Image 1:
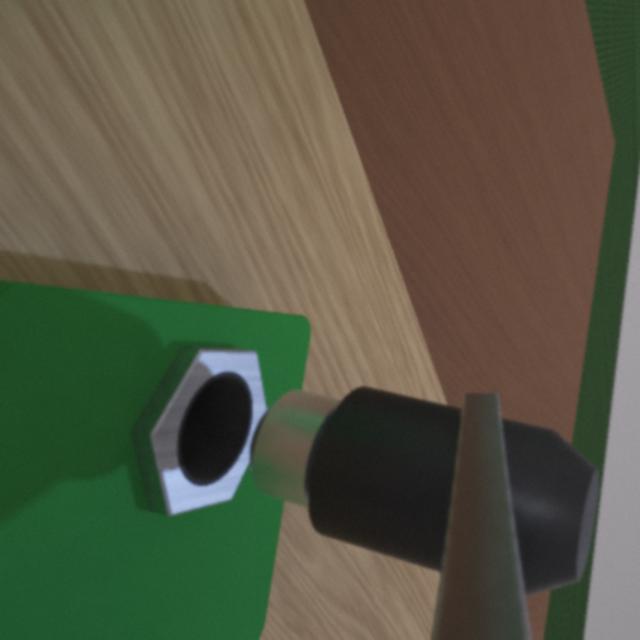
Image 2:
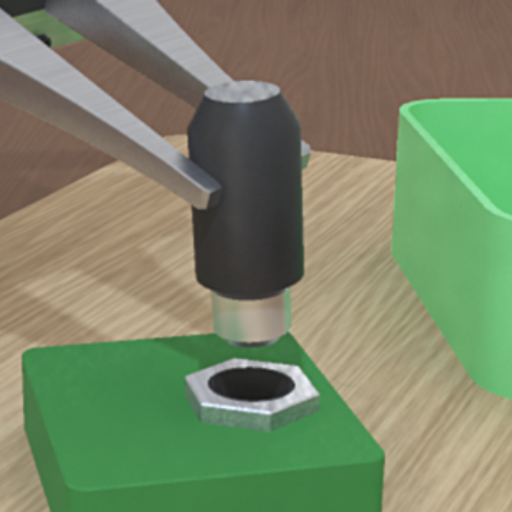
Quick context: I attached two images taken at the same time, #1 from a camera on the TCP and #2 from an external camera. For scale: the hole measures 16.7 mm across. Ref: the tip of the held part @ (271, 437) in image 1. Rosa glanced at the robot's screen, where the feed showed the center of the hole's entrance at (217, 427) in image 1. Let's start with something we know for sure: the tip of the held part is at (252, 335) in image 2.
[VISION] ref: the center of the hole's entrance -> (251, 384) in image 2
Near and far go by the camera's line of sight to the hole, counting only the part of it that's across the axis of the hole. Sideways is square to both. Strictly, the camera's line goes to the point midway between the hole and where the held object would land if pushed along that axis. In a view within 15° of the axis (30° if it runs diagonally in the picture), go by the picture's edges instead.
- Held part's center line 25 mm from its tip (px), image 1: (411, 475)
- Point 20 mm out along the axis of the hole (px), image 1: (320, 446)
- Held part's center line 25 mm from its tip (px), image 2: (247, 222)
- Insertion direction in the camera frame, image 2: [-0.02, 0.93, 0.38]
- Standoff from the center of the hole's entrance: 10.8 mm
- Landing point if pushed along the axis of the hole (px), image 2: (251, 383)
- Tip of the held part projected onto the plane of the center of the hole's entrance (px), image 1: (217, 427)

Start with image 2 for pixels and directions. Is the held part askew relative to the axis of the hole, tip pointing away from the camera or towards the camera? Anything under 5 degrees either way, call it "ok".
ok

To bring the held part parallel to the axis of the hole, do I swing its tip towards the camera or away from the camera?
Towards

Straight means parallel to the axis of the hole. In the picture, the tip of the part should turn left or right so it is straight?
left

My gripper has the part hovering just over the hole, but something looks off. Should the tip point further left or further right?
Further left.
